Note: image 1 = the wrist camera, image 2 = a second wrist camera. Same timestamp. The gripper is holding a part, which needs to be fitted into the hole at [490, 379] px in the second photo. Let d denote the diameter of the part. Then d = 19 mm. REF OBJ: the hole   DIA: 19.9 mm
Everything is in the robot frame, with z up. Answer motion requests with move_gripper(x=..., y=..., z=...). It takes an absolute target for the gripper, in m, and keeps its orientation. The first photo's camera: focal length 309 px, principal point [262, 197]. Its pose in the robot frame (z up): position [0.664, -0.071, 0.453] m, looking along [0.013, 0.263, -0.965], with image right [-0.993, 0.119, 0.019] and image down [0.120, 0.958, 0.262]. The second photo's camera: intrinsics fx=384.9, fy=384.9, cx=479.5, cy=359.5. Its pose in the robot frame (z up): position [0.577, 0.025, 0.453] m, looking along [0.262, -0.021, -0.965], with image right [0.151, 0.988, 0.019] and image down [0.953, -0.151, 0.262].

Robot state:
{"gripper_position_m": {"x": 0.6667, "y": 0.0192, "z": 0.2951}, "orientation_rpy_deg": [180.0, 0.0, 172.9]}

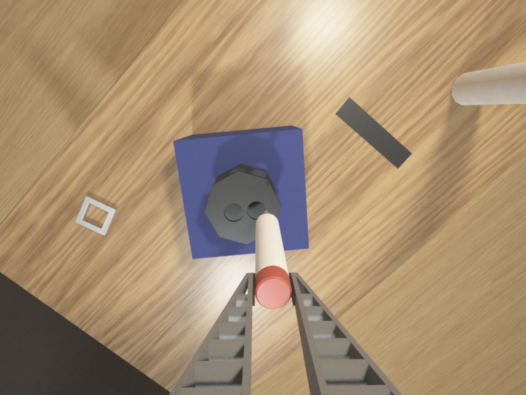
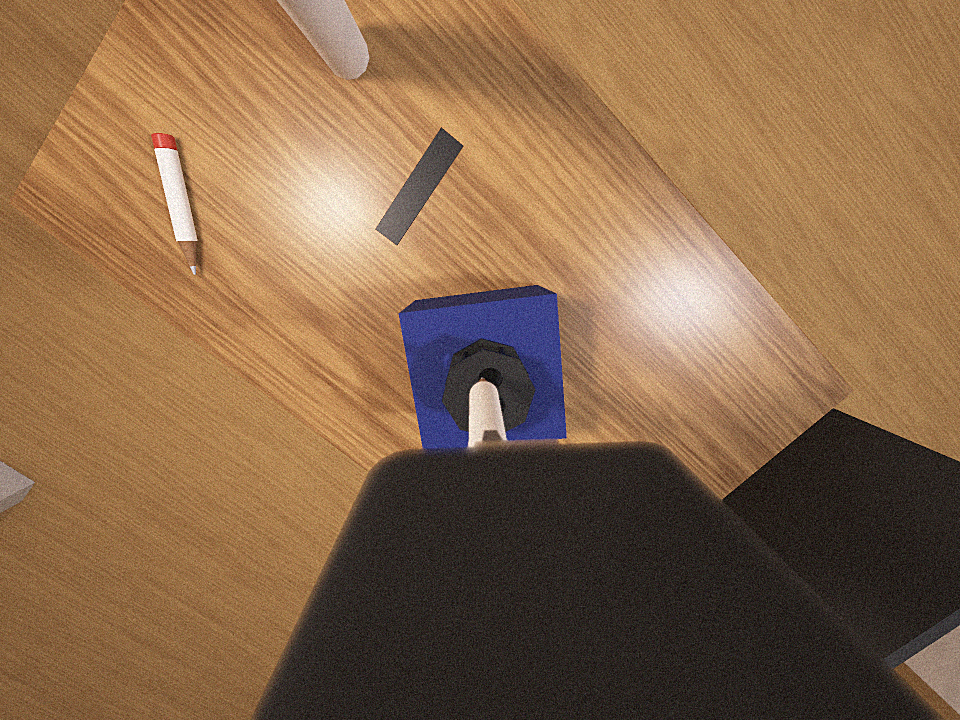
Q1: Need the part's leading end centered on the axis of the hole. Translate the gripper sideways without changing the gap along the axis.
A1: move_gripper(x=0.6762, y=0.0250, z=0.2951)
